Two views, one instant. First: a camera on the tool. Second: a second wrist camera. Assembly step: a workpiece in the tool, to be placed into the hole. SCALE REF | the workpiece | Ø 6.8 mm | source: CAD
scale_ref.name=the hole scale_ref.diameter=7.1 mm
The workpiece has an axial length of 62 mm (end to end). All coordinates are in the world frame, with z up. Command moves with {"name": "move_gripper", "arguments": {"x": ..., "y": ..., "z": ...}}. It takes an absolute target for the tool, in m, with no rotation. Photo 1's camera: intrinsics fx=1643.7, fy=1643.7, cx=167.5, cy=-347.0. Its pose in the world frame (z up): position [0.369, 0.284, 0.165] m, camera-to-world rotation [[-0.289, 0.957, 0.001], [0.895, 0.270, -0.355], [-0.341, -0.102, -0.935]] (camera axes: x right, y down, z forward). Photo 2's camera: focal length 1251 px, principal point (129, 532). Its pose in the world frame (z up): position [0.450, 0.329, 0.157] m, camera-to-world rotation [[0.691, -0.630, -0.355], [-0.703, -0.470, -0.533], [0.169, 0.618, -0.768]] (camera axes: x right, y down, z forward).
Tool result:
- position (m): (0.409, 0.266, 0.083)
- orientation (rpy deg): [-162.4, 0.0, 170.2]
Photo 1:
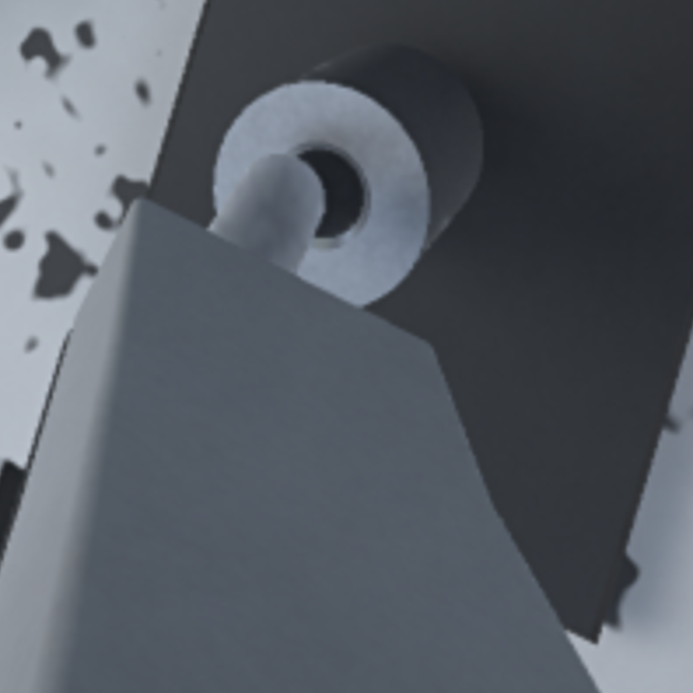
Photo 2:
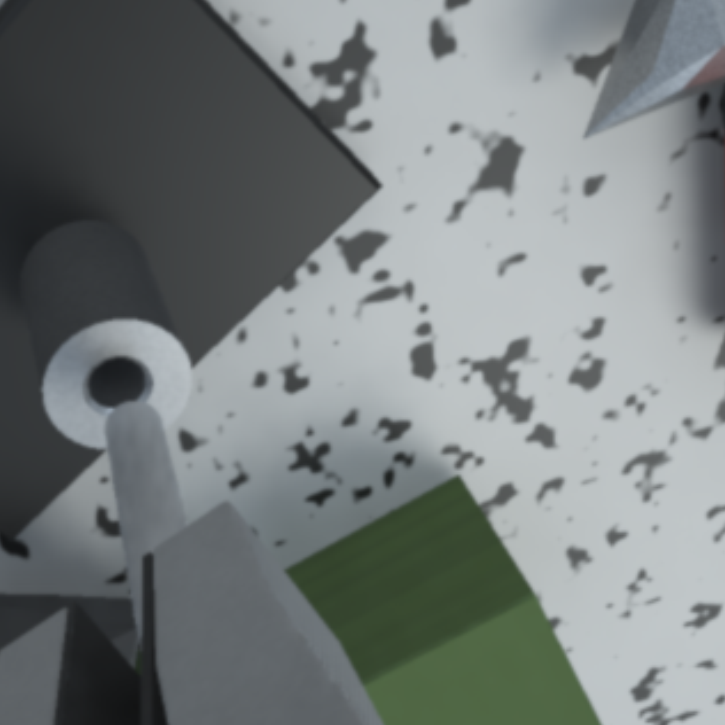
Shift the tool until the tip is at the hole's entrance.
{"name": "move_gripper", "arguments": {"x": 0.410, "y": 0.268, "z": 0.076}}
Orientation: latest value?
[-162.4, 0.0, 170.2]
